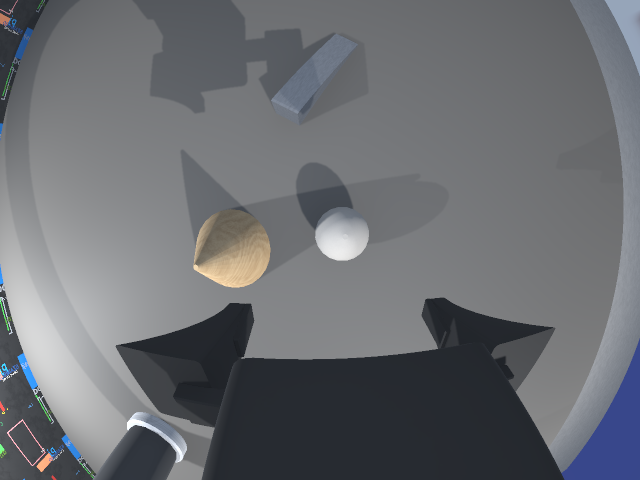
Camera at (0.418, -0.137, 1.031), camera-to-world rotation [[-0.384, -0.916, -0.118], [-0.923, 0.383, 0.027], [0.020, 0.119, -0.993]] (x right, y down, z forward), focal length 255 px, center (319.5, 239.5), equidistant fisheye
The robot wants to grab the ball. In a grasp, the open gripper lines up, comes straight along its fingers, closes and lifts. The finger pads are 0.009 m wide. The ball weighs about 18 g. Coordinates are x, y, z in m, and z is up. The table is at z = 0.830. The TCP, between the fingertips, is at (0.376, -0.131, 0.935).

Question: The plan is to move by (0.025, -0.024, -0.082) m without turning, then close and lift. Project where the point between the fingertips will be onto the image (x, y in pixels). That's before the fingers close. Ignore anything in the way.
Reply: (347, 222)

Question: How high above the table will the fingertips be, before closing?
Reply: 0.023 m

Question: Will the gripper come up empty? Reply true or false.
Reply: false
